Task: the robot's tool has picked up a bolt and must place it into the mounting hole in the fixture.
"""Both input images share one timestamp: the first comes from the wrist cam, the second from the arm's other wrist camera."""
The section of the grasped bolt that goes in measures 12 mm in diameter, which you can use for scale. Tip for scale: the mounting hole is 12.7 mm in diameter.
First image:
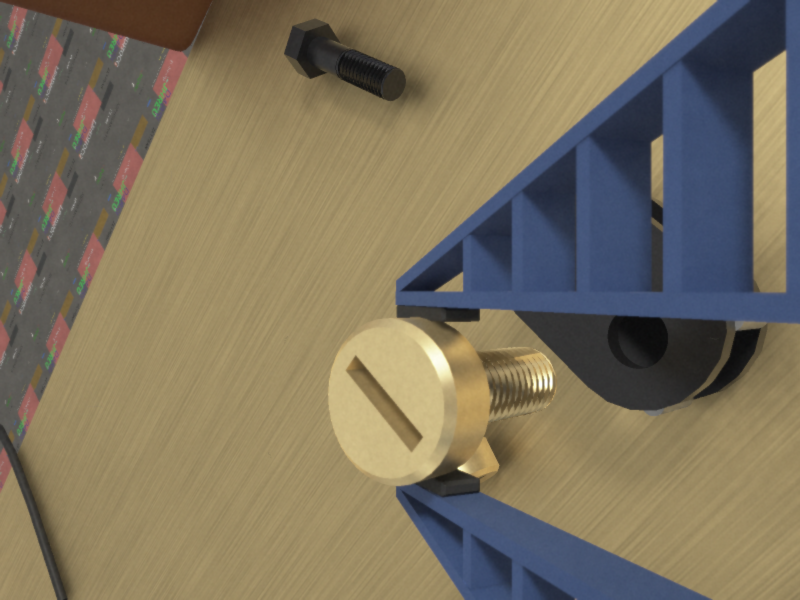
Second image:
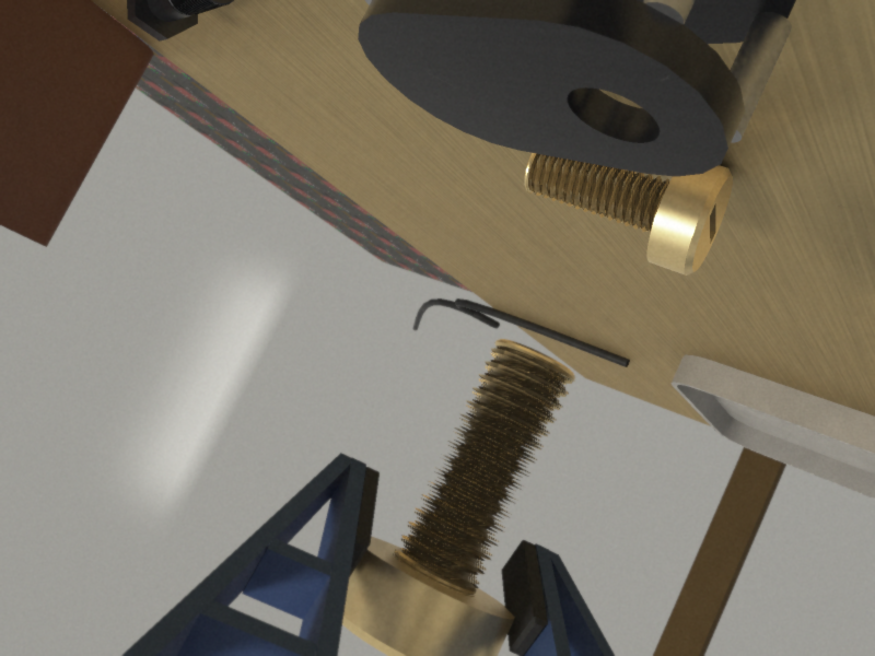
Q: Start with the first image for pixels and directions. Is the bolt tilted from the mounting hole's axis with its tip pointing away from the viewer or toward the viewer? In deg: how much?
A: 2° away

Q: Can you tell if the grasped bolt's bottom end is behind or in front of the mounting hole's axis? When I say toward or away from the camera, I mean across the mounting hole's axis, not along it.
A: behind

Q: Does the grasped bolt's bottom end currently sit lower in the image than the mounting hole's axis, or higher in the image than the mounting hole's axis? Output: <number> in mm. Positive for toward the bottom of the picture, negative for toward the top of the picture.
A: 5.3

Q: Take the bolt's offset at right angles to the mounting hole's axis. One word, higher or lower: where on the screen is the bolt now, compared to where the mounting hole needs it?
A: lower
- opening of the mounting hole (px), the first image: [637, 337]
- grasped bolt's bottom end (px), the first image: [528, 379]
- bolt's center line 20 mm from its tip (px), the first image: [464, 389]
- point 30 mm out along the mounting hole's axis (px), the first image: [564, 344]
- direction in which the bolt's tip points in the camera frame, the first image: [0.63, 0.02, 0.78]
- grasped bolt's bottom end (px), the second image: [536, 357]
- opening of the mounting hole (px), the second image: [612, 116]
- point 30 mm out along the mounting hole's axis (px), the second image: [512, 325]
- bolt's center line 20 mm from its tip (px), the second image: [470, 495]
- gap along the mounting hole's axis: 31.4 mm
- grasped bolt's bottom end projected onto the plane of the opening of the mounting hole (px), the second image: [633, 152]
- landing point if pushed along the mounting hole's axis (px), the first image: [606, 367]

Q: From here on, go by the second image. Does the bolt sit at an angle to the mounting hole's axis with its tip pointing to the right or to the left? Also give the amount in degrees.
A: 0°

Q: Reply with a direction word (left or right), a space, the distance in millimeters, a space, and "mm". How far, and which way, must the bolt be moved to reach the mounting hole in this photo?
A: left 4.5 mm

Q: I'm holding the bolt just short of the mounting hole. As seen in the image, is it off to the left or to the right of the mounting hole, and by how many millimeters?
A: To the right, 4.5 mm
